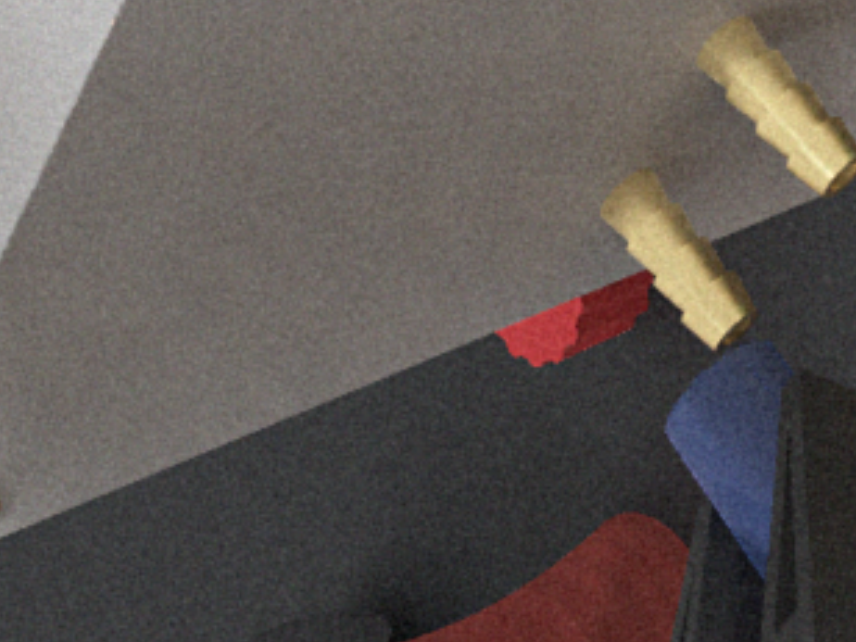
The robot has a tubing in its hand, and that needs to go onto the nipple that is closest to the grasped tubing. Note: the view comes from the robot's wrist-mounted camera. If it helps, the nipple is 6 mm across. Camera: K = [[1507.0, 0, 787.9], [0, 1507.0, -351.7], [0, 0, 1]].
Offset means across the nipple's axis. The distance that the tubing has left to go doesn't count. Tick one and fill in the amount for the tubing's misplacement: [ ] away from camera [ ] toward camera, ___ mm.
Away from camera, 3.4 mm
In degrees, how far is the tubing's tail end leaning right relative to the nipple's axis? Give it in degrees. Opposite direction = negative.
-2
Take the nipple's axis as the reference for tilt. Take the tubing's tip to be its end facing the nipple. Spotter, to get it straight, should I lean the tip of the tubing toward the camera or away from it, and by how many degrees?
Toward the camera, 6°
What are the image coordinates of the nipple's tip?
(736, 331)
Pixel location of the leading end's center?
(718, 387)
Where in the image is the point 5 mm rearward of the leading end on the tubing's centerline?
(753, 435)
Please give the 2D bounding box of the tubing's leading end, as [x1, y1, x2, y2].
[664, 337, 771, 437]
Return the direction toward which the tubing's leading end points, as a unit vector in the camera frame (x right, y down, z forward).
[-0.61, -0.52, 0.60]
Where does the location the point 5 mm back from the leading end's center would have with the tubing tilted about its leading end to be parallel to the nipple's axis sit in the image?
(756, 435)
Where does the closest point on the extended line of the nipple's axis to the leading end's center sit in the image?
(748, 346)
